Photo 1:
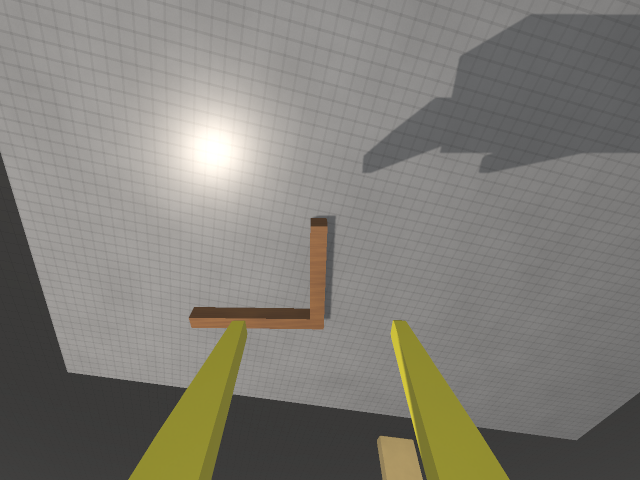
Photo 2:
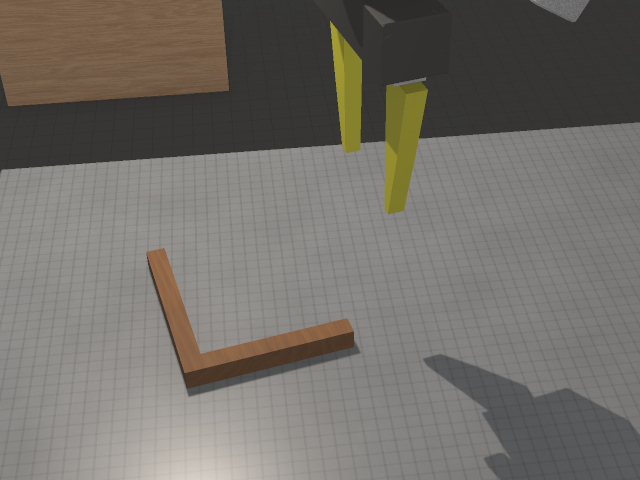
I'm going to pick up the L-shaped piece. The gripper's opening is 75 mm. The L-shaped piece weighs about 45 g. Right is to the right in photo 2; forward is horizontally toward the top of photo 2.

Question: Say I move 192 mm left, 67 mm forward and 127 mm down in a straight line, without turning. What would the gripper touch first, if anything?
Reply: Nothing
